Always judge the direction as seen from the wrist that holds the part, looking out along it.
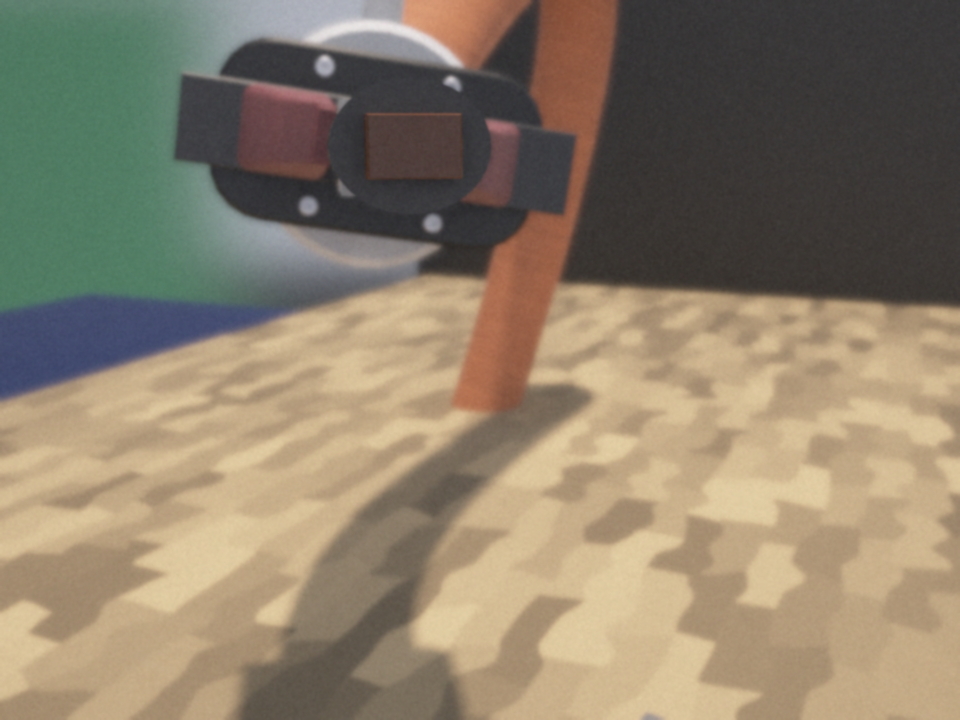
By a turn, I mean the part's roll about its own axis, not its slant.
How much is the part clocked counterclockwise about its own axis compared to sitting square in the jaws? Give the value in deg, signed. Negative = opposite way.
-9
